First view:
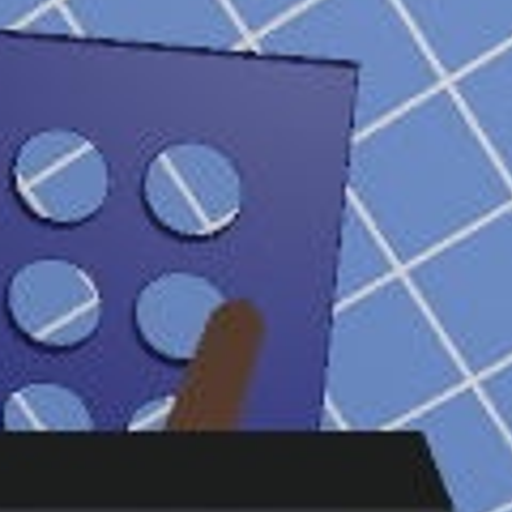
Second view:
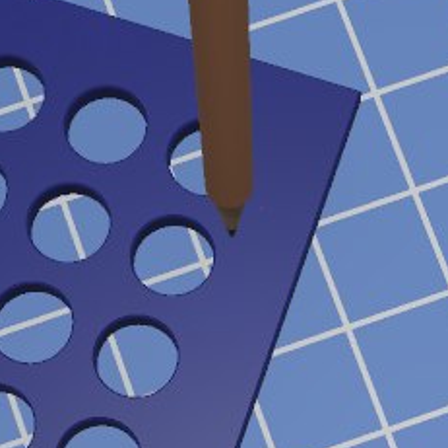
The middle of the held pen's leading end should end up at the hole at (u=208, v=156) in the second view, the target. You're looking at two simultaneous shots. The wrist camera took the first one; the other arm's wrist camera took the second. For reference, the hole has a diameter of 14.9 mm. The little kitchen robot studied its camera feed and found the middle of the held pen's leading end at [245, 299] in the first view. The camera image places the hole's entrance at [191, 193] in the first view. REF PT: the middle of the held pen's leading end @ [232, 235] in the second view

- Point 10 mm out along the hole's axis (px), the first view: [183, 209]
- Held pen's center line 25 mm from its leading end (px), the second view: [227, 162]
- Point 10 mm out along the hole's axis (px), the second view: [205, 129]
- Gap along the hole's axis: 3.4 mm
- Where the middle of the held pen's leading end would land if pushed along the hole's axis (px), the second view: [232, 243]
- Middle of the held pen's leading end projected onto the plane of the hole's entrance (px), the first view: [247, 292]
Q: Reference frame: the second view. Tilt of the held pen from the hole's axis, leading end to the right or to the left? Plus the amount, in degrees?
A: 1° left
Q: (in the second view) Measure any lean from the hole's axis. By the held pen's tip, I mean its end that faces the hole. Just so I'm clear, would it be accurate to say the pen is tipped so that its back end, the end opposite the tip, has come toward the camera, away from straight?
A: No
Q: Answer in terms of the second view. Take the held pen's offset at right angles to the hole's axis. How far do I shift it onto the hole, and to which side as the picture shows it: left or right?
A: 2.7 mm to the left
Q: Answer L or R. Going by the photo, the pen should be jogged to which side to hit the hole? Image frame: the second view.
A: L
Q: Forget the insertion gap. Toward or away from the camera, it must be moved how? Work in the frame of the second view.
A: Away from the camera
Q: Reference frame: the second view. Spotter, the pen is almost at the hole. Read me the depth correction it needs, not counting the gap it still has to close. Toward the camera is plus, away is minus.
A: -17.2 mm
